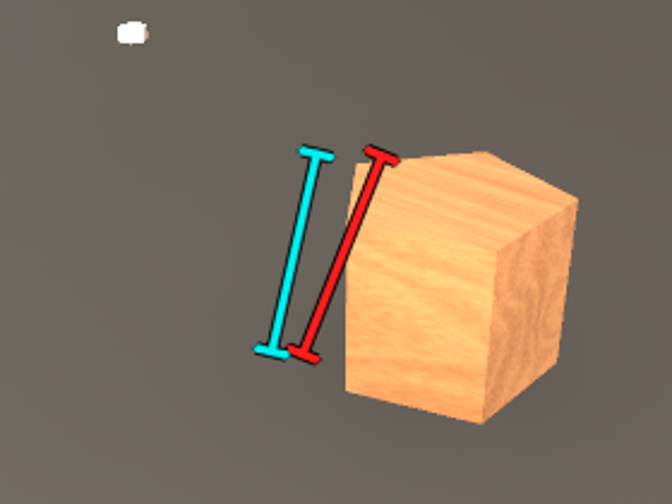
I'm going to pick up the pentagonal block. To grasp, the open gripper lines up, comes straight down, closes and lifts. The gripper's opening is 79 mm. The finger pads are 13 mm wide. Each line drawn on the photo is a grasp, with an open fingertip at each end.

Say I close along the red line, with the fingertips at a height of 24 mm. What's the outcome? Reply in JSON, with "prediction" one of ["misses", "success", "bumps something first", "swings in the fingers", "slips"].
{"prediction": "success"}
